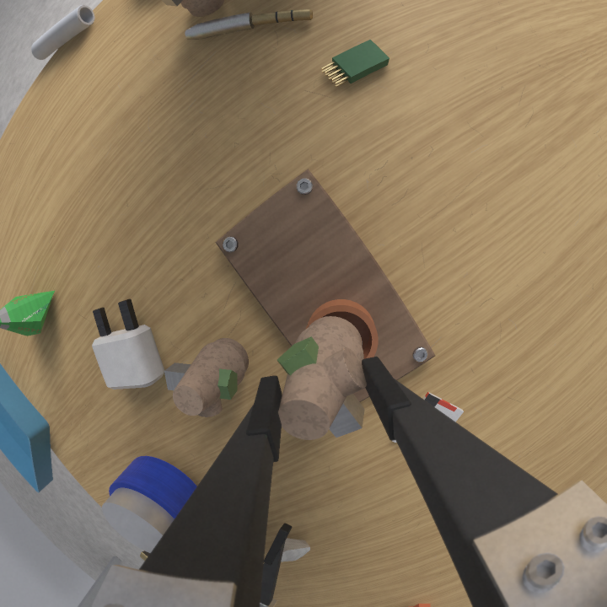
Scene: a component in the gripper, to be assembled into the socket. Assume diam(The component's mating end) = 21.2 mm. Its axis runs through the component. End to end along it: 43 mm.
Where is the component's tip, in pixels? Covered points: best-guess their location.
(333, 342)
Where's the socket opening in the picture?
(340, 341)
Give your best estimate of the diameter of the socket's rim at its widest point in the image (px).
62 px
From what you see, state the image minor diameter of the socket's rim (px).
59 px
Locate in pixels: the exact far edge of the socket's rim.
(338, 370)
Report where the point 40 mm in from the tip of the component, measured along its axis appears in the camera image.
(306, 413)
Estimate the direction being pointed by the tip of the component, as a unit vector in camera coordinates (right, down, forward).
[0.25, -0.33, 0.91]
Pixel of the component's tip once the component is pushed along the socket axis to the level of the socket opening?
(333, 338)
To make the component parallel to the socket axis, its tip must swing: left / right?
Left
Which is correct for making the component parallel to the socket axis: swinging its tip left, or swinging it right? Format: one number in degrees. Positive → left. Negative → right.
6.7
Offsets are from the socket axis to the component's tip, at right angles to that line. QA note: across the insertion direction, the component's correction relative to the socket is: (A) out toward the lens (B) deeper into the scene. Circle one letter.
B
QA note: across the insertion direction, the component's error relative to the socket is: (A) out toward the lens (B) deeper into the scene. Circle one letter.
A
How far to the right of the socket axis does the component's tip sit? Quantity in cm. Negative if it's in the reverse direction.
-0.28
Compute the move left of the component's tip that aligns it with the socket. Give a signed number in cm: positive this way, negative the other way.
-0.28
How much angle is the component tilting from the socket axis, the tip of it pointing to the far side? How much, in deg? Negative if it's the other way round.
-7.3
